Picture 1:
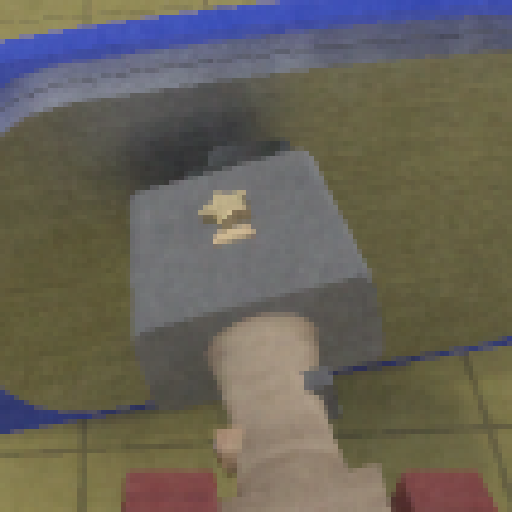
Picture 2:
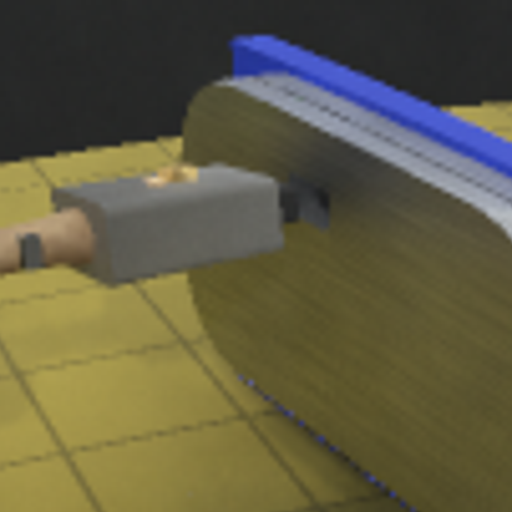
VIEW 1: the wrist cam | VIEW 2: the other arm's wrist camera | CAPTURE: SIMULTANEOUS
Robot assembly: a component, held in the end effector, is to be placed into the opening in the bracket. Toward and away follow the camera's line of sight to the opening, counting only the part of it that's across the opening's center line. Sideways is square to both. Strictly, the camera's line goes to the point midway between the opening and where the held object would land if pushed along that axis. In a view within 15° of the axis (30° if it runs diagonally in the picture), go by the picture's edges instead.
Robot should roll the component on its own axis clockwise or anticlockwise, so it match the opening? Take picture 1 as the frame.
clockwise

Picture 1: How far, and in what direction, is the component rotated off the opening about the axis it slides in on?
12 degrees counterclockwise

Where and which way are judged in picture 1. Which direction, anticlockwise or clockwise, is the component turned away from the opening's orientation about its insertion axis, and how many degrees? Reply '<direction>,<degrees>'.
anticlockwise,12

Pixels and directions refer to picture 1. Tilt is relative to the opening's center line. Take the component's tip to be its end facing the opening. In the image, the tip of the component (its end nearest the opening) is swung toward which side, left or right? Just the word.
right

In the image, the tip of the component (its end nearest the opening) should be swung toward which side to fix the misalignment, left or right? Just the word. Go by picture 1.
left

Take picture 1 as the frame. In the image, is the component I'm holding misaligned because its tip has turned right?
Yes

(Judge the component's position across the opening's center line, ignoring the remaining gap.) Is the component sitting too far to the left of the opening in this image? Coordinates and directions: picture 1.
Yes

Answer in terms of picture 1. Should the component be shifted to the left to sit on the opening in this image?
No

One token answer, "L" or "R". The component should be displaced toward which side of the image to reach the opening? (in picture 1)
R
